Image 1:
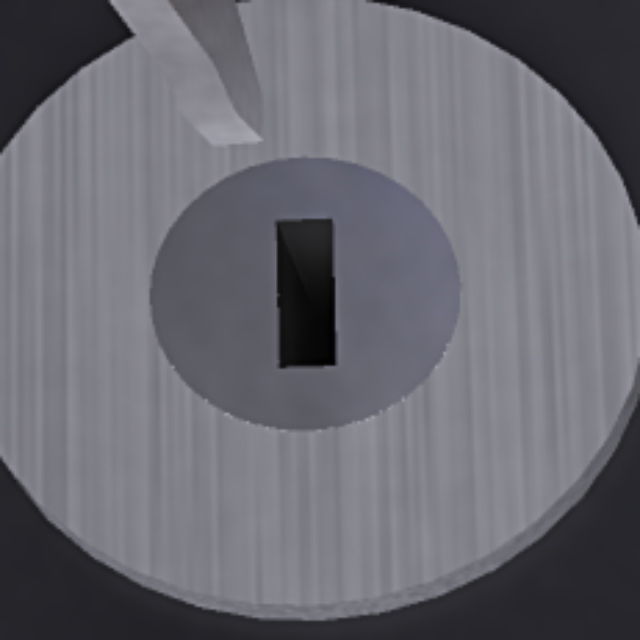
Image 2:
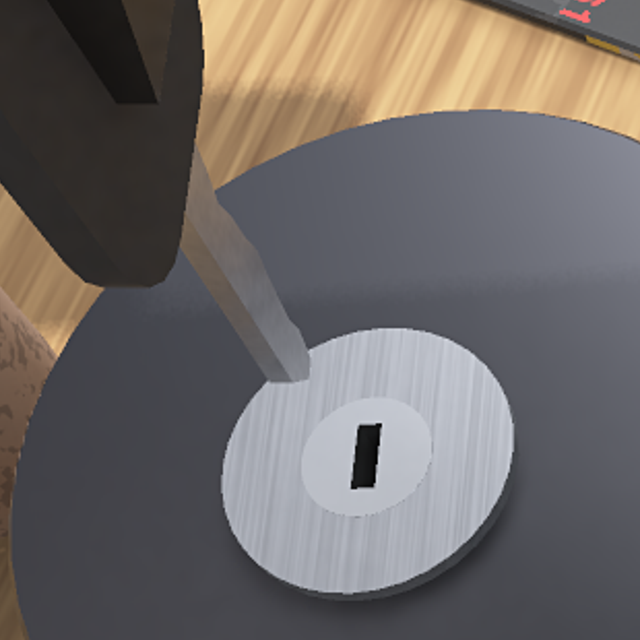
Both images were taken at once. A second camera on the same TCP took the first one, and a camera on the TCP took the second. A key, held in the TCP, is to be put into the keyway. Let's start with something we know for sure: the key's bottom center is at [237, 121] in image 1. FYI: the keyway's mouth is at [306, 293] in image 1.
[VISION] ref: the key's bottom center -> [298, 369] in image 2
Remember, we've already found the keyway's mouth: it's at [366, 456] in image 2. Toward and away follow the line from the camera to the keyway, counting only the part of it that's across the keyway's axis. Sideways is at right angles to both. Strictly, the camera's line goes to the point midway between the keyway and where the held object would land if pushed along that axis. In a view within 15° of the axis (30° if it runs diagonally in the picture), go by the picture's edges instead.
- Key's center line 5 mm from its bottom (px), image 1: [189, 41]
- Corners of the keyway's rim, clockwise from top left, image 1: [276, 220], [333, 218], [337, 366], [279, 368]
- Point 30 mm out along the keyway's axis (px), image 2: [193, 230]
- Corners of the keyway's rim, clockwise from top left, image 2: [358, 425], [382, 423], [374, 488], [350, 489]
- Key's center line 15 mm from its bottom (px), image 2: [226, 252]
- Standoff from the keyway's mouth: 13.2 mm
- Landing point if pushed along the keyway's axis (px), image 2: [364, 455]
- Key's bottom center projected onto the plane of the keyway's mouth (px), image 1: [311, 295]
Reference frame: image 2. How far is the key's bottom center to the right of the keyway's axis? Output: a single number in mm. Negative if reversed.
-0.1
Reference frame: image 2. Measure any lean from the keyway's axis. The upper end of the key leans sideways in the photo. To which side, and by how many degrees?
Right, 4°
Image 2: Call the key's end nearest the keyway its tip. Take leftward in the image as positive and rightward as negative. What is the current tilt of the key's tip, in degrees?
4°
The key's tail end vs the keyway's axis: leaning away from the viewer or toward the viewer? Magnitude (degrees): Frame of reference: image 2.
6° toward
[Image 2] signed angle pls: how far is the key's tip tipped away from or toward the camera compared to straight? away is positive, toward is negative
+6°
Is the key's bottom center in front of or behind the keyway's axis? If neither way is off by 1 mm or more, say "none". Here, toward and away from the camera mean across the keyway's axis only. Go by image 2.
none
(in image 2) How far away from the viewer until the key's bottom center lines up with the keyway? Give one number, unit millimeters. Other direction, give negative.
-0.2
